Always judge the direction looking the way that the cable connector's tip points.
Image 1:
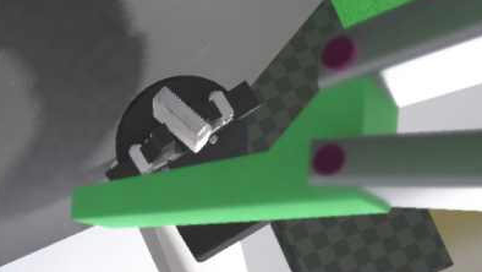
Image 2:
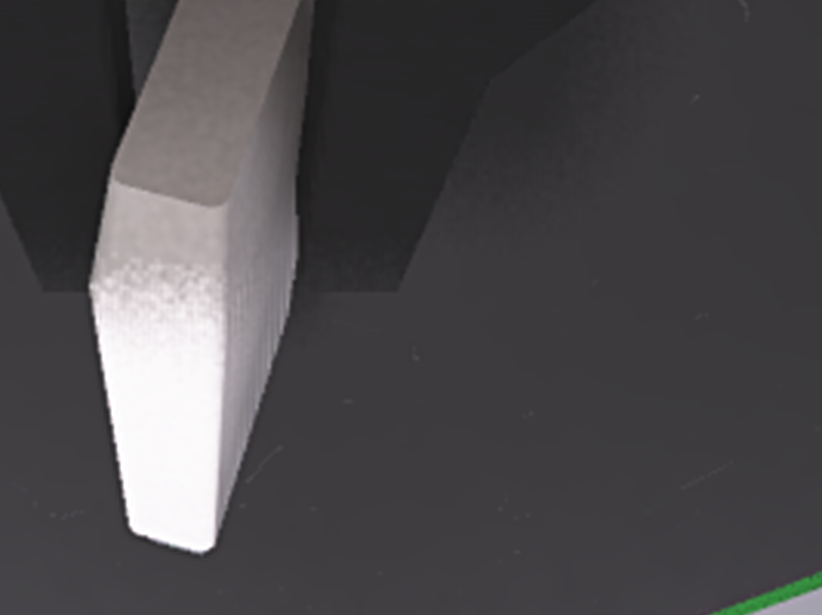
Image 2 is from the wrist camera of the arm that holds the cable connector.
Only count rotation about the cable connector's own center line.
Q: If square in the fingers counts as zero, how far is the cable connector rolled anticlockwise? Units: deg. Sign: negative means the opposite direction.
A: -16
